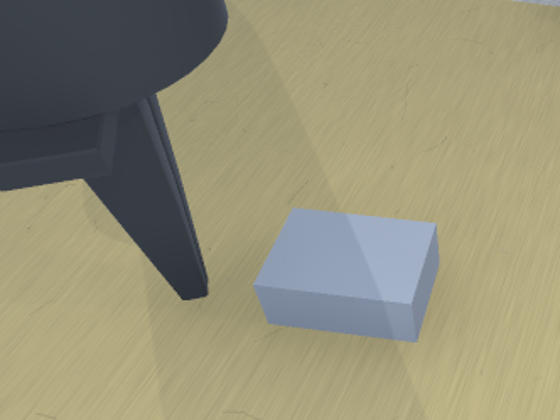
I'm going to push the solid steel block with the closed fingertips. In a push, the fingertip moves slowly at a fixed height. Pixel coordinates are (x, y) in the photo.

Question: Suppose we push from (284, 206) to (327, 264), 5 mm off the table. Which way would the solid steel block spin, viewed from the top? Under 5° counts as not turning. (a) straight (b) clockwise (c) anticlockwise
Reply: c
